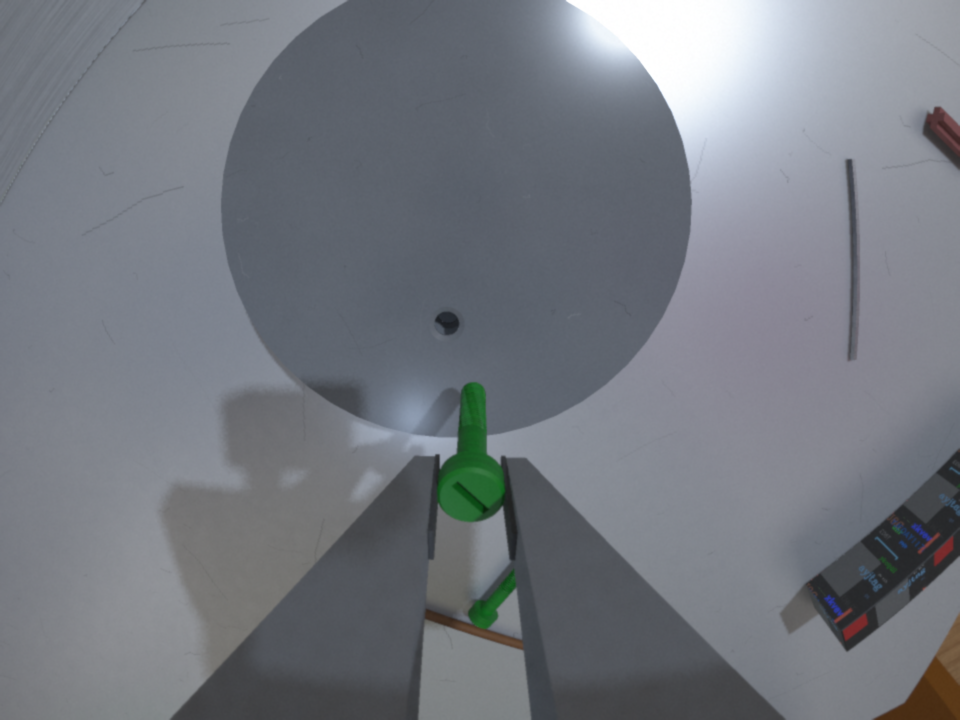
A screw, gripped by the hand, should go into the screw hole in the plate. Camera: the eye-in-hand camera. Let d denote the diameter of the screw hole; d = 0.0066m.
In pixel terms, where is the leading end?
(473, 392)

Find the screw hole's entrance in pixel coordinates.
(446, 324)

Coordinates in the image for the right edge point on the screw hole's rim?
(459, 324)

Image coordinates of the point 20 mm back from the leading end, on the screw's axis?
(472, 434)

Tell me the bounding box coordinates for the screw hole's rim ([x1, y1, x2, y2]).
[434, 312, 459, 336]

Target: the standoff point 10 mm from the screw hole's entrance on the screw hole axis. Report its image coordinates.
(445, 334)

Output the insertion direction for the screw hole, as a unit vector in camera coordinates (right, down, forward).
[-0.03, -0.30, 0.95]

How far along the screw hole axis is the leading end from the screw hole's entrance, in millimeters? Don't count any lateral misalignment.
Can't tell exactly when looking along the axis: about 9 to 23 mm. A look from the side would settle it.

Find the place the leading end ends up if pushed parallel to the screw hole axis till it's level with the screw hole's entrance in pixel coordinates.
(472, 370)

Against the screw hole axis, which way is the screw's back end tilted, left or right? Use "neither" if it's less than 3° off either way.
neither

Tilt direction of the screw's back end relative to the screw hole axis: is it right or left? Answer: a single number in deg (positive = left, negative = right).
+1

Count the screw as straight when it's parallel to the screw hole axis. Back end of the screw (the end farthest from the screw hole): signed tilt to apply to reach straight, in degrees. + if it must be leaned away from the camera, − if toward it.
-3°

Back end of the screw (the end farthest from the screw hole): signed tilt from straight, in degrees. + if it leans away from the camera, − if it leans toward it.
3°

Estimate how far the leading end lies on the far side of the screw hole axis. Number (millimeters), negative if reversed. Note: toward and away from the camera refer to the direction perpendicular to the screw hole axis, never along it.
+12.3

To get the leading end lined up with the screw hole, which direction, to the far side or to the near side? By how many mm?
12.3 mm to the near side

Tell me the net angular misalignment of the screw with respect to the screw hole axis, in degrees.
4
